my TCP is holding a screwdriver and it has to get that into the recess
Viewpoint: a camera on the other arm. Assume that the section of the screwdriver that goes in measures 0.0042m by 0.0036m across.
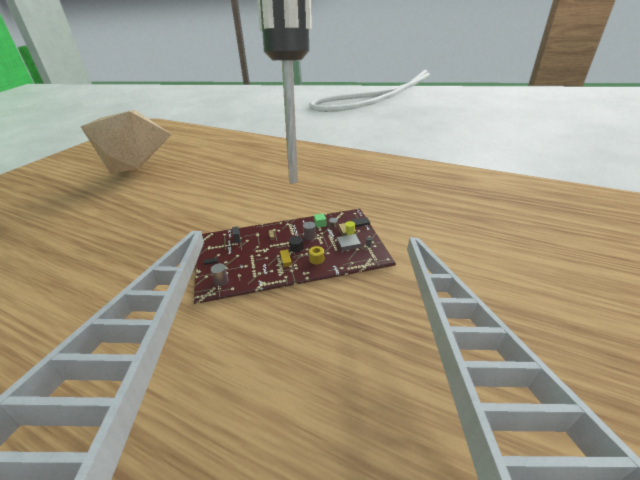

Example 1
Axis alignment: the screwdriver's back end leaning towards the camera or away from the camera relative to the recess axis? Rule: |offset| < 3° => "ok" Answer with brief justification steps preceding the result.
If it were straight, the screwdriver would be seen about 63° from end-on
It's seen about 73° from end-on
Its back end leans 73 - 63 = 10° away from the camera, so its lower end points towards the camera
=> Away

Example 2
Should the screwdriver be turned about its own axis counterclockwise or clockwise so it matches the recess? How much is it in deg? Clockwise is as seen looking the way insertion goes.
Can't tell exactly from this view: probably between 14° clockwise and 32° counterclockwise. I'd look again from closer, or from another side.

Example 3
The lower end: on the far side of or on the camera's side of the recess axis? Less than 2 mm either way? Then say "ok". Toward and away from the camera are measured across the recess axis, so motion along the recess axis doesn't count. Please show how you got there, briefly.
Lower end at (293, 182), recess at (316, 250)
Gap along the axis ≈ 41.5 mm
Pushed straight in, it lands at (299, 256)
Its miss has a component of 5.0 px towards the camera
Scale that way ≈ 1.23 px/mm
Offset = 5.0 / 1.23 = 4.1 mm
=> Camera's side

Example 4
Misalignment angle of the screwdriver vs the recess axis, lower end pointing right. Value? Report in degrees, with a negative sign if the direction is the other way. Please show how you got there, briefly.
Lower end at (293, 182)
50 mm back along its center line: (286, 52)
If it were straight, that would be at (282, 54)
The difference has a component of 4.0 px right
At about 2.77 px/mm, that's 4.0 / 2.77 = 1.4 mm
Its back end leans asin(1.4 / 50) = 2° that way, so its lower end points left
=> -2
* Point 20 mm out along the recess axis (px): (314, 217)
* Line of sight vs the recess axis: 52°
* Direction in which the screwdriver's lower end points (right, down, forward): [0.02, 0.90, 0.44]
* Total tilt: 10°
